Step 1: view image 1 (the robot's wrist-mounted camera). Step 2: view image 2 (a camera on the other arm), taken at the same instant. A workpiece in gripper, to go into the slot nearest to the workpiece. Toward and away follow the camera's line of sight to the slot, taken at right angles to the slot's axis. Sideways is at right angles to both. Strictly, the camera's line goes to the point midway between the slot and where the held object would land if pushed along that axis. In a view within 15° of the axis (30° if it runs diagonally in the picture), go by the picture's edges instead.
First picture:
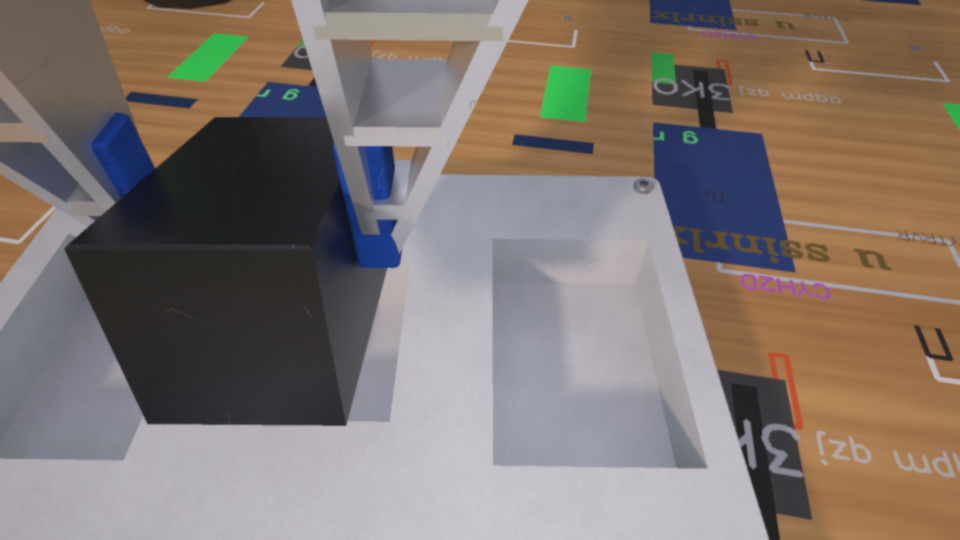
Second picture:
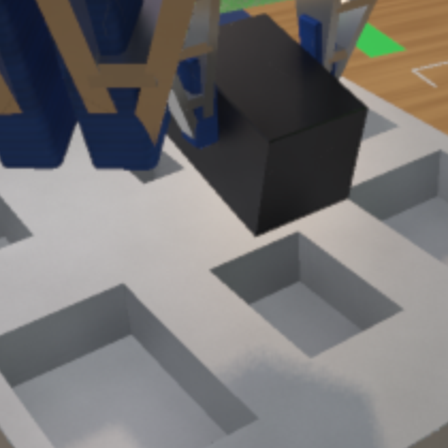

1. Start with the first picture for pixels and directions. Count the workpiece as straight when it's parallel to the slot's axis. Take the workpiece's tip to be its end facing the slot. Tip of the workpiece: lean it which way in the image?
Right
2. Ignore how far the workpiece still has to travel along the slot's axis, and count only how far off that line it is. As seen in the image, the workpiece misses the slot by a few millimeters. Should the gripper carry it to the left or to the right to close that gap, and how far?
To the right, 8 mm
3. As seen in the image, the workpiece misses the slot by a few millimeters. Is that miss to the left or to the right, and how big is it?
To the left, 8 mm
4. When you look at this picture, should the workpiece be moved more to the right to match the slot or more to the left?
right
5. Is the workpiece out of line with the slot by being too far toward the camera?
Yes
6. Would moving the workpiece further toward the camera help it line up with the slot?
No
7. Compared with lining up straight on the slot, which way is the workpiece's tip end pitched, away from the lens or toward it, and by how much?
Toward the lens, 13°
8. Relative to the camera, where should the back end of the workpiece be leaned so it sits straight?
Toward the camera
